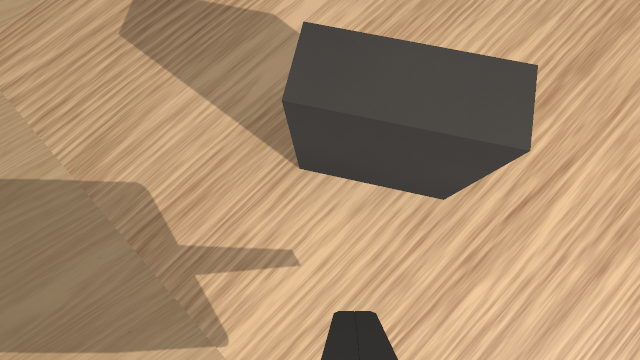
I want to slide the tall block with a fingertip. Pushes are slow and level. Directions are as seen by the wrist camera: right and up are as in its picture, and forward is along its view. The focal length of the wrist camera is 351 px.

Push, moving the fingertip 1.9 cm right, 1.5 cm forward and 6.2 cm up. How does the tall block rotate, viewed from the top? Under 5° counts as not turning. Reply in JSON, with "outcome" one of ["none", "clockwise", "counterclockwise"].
{"outcome": "counterclockwise"}

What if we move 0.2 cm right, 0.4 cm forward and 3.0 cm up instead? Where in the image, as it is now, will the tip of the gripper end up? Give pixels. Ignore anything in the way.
[357, 226]

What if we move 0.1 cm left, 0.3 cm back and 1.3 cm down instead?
[353, 355]

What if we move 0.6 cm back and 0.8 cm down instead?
[356, 344]

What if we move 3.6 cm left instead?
[251, 314]

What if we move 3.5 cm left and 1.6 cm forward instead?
[260, 299]
